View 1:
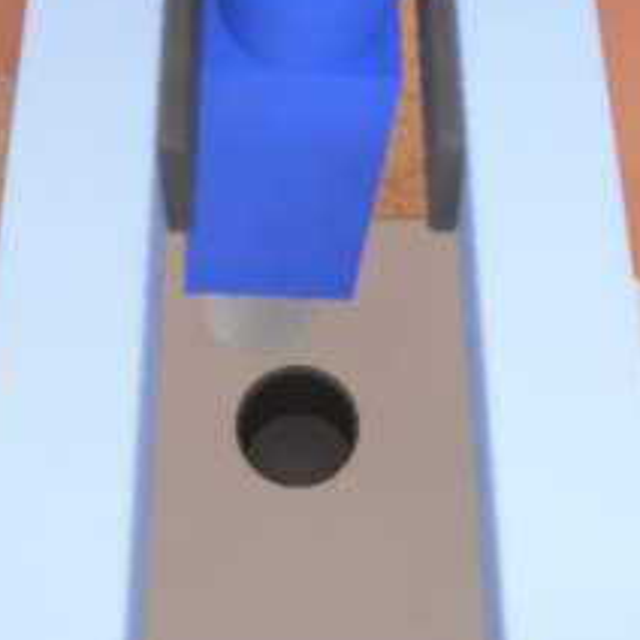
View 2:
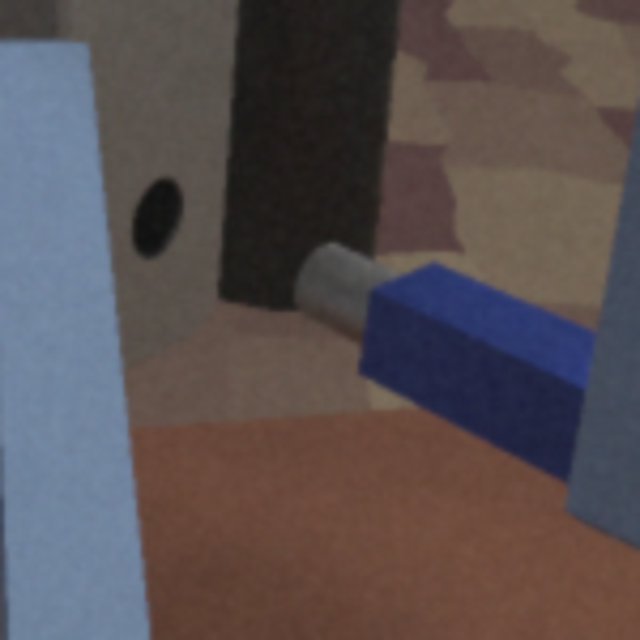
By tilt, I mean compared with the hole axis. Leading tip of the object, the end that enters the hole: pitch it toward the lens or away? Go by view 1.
Away
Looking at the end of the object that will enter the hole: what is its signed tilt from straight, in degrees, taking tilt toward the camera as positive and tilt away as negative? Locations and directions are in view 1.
3.0°
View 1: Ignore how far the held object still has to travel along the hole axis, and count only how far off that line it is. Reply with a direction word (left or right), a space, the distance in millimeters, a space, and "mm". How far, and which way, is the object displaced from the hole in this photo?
left 3.2 mm
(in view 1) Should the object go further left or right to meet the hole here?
right
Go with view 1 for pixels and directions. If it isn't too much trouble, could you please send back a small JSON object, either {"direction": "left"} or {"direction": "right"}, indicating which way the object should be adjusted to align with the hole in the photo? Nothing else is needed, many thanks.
{"direction": "right"}
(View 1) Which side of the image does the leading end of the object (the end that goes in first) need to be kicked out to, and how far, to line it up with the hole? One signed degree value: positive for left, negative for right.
-5.8°
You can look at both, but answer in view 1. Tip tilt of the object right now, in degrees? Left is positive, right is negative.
+5.8°
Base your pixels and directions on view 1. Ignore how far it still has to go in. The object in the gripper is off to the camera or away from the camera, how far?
Away from the camera, 2.3 mm.
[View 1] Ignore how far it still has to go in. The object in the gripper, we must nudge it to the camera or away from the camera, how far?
To the camera, 2.3 mm.
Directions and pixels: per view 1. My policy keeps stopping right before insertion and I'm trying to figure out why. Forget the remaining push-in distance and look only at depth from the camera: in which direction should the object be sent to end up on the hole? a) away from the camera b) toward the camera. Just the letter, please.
b
